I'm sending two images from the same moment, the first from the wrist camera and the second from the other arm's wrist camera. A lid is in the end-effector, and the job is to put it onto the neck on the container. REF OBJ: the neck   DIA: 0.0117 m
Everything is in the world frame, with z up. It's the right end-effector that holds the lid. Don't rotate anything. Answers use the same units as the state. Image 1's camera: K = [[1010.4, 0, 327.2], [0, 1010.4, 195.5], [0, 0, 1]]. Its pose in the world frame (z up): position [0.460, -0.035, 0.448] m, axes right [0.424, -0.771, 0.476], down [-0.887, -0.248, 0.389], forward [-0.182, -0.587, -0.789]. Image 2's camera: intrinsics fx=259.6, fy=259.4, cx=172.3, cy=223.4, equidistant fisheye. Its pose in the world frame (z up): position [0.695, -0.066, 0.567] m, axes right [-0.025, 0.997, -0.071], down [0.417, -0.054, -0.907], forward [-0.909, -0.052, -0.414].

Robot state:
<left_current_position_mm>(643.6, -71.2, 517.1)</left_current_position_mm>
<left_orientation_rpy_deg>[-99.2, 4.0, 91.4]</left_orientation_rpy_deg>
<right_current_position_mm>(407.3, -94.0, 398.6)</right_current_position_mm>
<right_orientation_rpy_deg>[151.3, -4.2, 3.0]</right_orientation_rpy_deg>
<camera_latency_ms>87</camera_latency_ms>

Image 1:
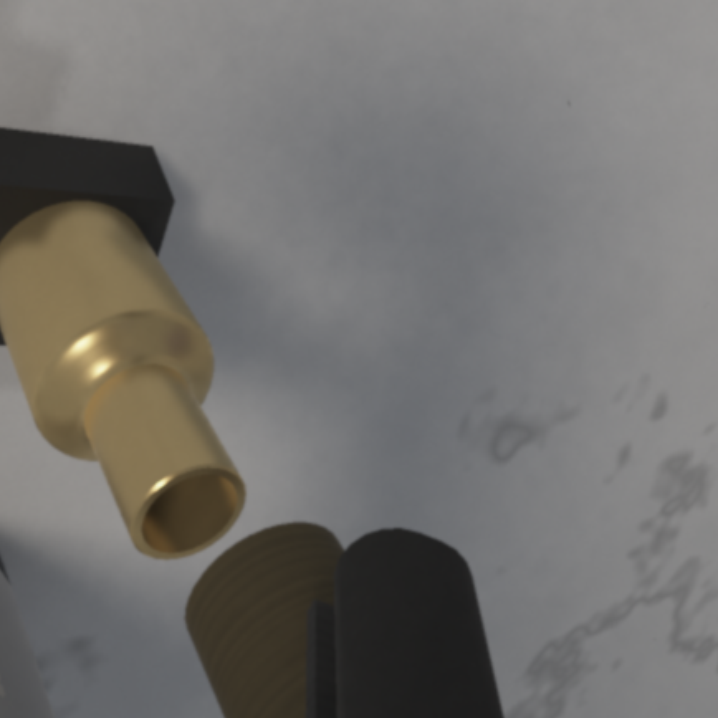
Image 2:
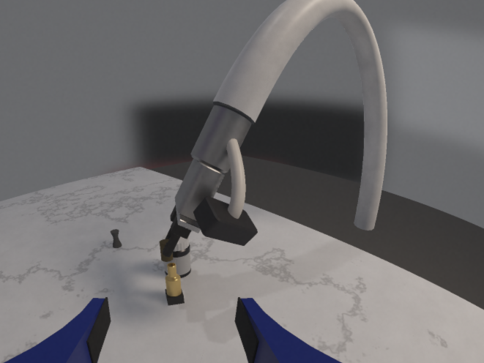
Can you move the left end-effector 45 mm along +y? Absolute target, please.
(643.6, -26.2, 517.1)
